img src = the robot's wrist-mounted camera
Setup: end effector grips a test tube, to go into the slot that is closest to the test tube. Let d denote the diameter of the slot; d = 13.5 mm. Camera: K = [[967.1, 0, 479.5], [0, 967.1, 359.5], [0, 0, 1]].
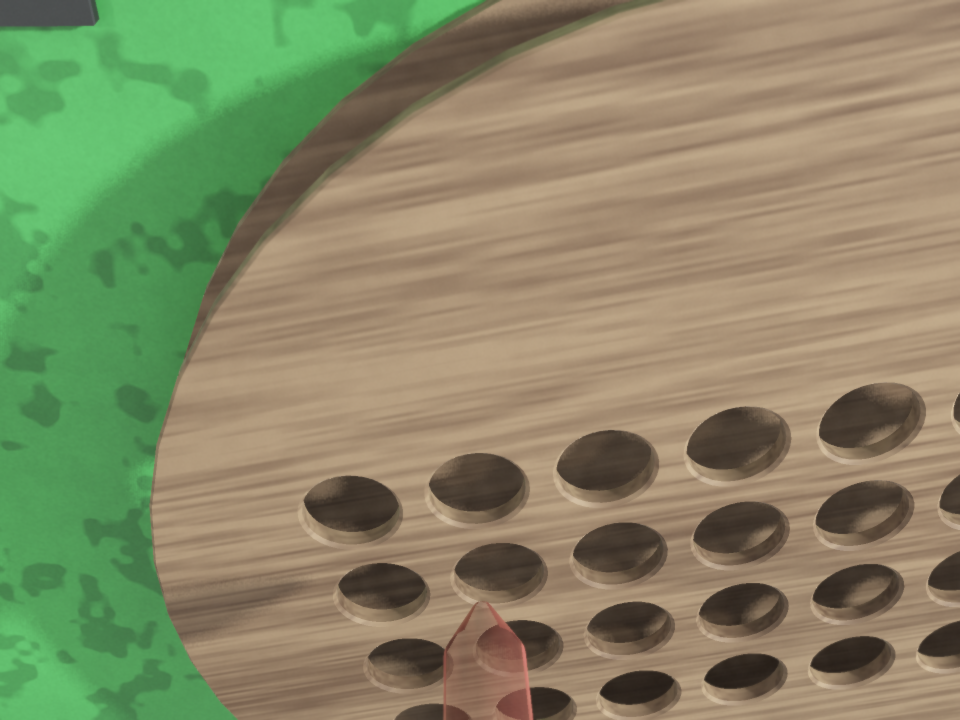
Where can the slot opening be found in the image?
x=477, y=492
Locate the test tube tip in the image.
x=482, y=608
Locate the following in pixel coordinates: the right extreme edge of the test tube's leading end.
x=491, y=608
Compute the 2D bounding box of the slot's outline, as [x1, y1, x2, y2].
[428, 455, 526, 526]
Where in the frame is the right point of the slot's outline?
x=526, y=488
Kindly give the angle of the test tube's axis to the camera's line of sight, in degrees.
40 degrees
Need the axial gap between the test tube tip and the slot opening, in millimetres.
16 mm
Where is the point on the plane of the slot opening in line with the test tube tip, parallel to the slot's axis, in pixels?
x=475, y=515
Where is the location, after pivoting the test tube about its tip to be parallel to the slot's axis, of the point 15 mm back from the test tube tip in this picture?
x=489, y=714
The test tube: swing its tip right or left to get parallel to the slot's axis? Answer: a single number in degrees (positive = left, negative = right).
+1
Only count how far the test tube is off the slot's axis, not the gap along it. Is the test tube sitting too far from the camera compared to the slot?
Yes
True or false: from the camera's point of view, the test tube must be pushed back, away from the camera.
False
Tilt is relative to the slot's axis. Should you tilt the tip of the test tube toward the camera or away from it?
toward
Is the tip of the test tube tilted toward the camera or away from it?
away
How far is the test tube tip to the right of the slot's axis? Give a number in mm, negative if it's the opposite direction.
0
